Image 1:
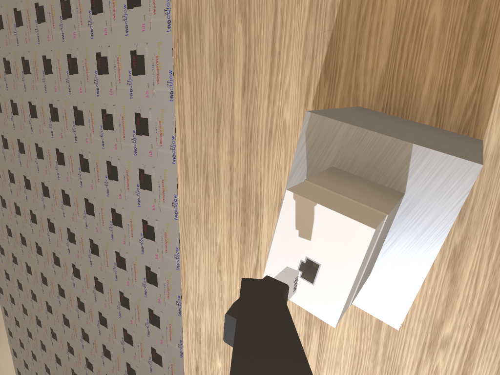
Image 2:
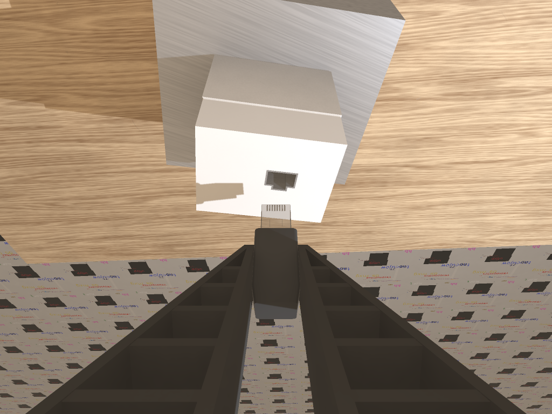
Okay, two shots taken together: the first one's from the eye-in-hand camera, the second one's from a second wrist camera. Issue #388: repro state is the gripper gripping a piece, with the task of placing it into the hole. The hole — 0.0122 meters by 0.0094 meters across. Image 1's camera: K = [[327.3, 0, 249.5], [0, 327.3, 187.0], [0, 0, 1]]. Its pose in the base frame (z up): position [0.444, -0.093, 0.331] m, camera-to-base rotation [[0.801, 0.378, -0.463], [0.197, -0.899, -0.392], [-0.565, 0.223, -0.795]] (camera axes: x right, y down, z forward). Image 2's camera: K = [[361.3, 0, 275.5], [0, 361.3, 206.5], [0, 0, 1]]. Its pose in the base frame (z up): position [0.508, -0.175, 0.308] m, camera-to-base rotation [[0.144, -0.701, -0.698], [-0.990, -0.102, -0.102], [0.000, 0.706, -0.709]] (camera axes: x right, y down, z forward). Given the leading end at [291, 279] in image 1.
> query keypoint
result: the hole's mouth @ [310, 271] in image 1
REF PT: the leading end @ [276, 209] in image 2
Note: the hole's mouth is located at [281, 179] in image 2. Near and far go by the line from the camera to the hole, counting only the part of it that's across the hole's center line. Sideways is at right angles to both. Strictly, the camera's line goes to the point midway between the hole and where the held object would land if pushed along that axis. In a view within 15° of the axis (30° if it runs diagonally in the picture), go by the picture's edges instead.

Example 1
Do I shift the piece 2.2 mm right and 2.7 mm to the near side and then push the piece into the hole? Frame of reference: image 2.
Not yet. Roll the piece 8° clockwise, as seen from its tail end. Then make that move, and guide it straight in.

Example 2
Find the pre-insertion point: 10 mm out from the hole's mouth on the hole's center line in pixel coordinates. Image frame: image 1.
[301, 279]

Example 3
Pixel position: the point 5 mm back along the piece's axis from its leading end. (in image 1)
[286, 283]

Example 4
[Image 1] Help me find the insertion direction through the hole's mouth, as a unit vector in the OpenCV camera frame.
[0.56, -0.22, 0.79]

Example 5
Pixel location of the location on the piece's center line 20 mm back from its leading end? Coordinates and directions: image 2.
[276, 248]

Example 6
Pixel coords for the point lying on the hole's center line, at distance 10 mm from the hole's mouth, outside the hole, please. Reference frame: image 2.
[281, 195]

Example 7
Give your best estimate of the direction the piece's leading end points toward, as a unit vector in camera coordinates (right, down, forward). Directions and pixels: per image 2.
[0.00, -0.71, 0.71]

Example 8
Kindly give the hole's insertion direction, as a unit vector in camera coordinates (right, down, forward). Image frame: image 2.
[0.00, -0.71, 0.71]

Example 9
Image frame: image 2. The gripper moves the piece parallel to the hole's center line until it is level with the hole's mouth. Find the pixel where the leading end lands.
[276, 184]

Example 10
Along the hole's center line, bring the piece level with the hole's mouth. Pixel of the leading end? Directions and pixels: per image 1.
[305, 265]
